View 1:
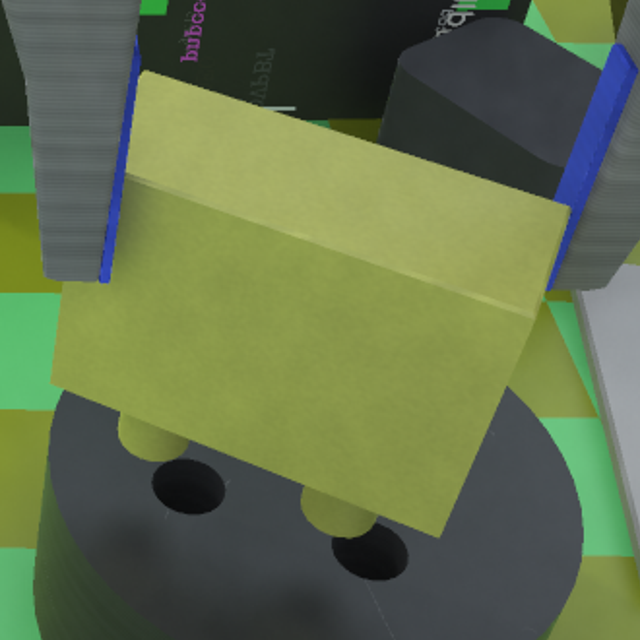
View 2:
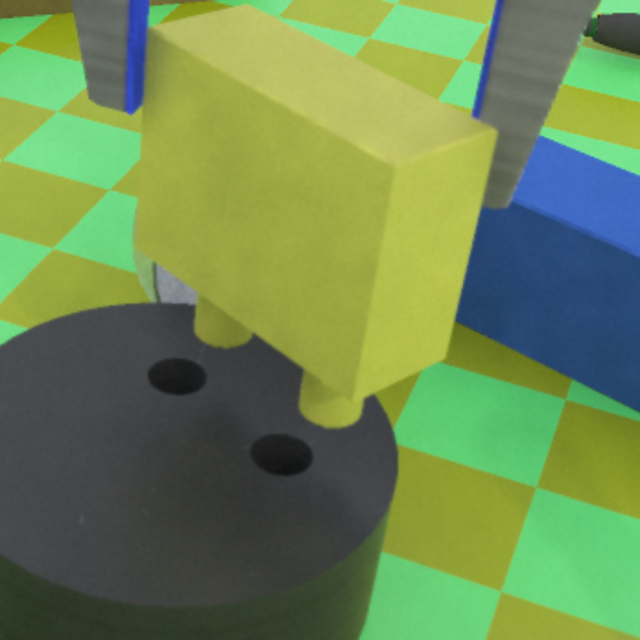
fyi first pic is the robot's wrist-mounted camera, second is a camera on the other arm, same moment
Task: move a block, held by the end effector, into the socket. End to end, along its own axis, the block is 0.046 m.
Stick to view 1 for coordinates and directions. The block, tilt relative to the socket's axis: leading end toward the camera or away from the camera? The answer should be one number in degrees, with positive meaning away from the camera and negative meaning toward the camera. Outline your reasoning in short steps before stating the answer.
If it were straight, the block would be seen about 43° from end-on
It's seen about 41° from end-on
Its upper end leans 43 - 41 = 2° toward the camera, so its leading end points away from the camera
Answer: 2
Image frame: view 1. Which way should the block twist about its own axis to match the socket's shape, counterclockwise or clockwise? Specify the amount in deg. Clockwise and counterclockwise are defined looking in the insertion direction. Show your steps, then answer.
Across its leading end, its midline runs from x=121, y=423 to x=372, y=524
Matched to the socket, that would run from x=118, y=427 to x=373, y=520
So it's rolled about 3° clockwise
Answer: counterclockwise, 3°
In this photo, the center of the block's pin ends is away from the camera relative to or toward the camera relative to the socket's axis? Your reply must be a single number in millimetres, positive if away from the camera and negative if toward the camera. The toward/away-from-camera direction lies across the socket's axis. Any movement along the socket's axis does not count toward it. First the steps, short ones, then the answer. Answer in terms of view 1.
View 1: leading end at x=243, y=472, socket at x=277, y=517
View 2: leading end at x=274, y=371, socket at x=227, y=414
Let g be the gap along the axis, d the offset away from view 1's camera, and s the offset to the right in view 1
s ≈ -5.4 mm
In view 1 it looks 4.0 mm out along the axis: 0.67 g + 0.75 d + 0.01 s = 4.0
In view 2 it looks 7.0 mm out along the axis: 0.77 g - 0.5 d + 0.4 s = 7.0
Solving: g = 9.8 mm, d = -3.3 mm
Answer: -3.3
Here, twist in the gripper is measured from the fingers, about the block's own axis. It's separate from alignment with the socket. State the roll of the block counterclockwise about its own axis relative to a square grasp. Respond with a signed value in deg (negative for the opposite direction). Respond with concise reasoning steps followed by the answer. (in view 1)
Across its leading end, its midline runs from x=121, y=423 to x=372, y=524
Square in the fingers, that would run from x=111, y=470 to x=374, y=475
So it's rolled about 28° clockwise
Answer: -28
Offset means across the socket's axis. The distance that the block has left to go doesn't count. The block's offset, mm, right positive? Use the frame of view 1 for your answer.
-5.4 mm
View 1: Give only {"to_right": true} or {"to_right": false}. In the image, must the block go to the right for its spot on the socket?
{"to_right": true}
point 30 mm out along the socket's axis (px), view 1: x=324, y=347
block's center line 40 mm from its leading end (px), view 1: x=310, y=229
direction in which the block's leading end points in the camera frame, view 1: [-0.03, 0.72, 0.70]
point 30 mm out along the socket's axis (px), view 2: x=244, y=249
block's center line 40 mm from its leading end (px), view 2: x=307, y=122
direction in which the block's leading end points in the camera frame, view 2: [-0.08, 0.78, 0.62]
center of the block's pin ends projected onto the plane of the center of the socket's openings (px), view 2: x=268, y=421
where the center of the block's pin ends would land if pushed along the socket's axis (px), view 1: x=230, y=524
